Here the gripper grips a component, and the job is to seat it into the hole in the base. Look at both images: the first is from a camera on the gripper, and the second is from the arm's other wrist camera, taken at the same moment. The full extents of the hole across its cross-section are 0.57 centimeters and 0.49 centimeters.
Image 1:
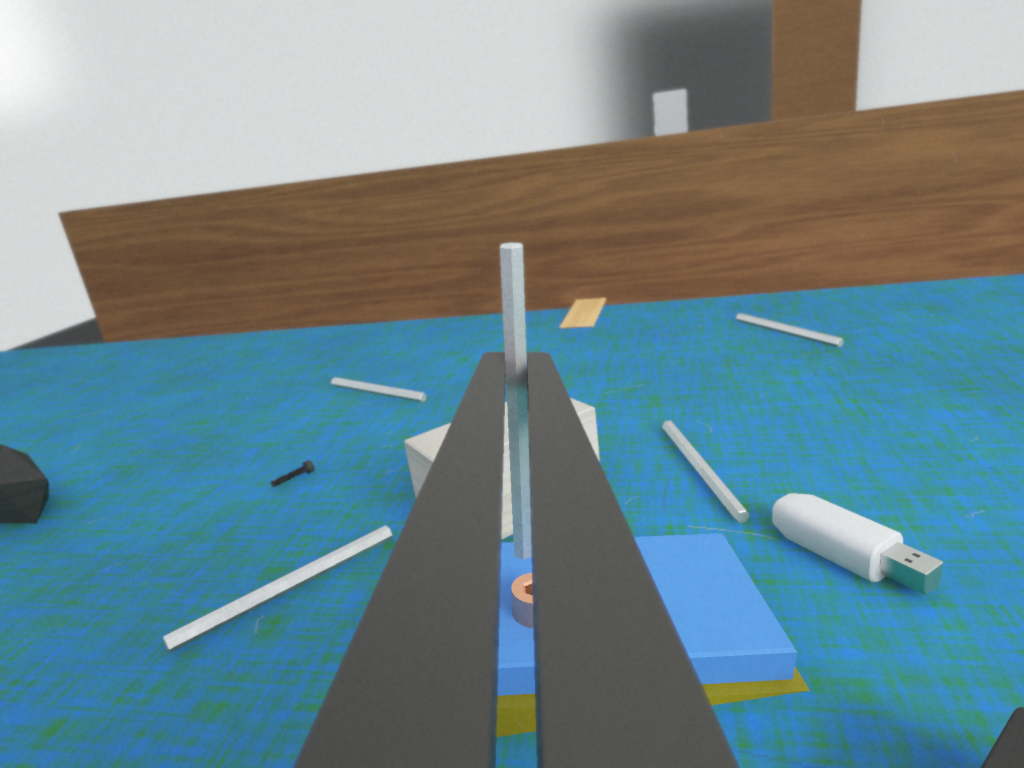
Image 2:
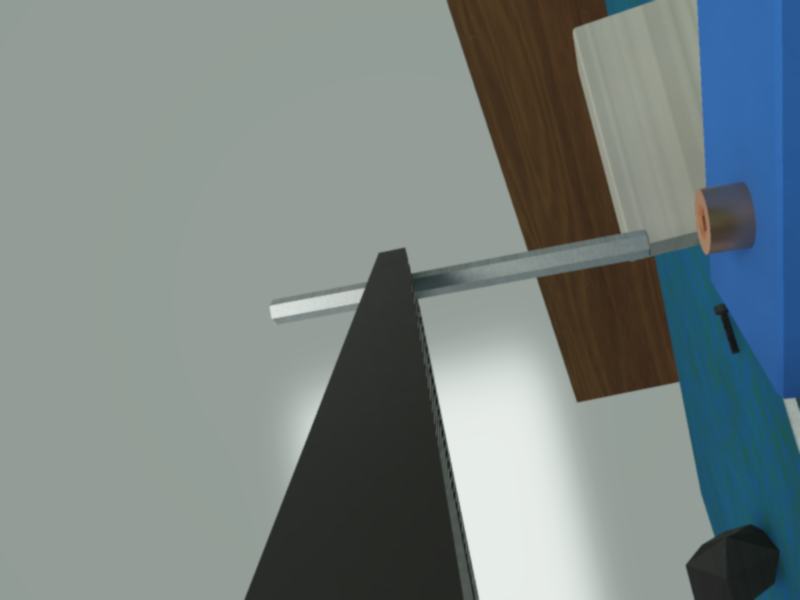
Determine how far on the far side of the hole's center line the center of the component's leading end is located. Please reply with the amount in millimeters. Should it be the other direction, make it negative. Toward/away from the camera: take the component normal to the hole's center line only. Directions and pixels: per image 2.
1.8

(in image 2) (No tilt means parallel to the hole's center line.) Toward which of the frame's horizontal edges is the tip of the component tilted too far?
Toward the top edge

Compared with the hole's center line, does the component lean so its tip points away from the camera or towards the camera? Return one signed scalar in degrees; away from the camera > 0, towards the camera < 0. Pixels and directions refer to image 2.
1

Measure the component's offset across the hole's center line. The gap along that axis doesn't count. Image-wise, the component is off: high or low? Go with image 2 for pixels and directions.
Low

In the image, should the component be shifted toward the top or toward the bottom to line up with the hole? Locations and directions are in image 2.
Toward the top
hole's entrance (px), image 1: (535, 587)
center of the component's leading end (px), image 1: (523, 553)
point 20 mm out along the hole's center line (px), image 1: (535, 516)
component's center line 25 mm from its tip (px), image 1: (519, 462)
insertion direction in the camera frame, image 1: [0.01, 0.94, 0.35]
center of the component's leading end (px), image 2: (648, 242)
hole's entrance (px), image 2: (702, 221)
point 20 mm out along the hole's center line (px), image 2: (586, 239)
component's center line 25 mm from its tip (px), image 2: (511, 268)
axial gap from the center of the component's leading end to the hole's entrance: 9.3 mm
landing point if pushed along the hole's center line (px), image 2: (701, 234)
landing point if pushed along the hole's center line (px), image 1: (523, 586)
